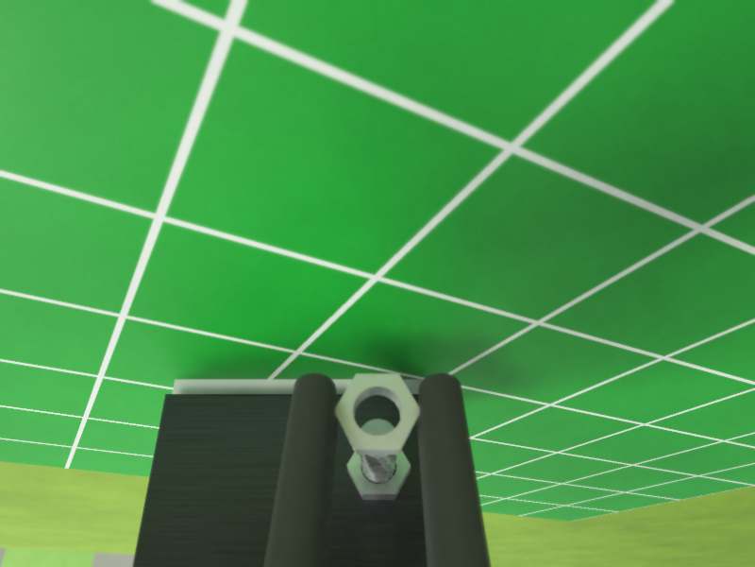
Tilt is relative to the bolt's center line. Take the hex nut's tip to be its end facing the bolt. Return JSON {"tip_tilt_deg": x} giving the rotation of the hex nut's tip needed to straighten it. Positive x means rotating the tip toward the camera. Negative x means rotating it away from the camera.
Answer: {"tip_tilt_deg": 8}
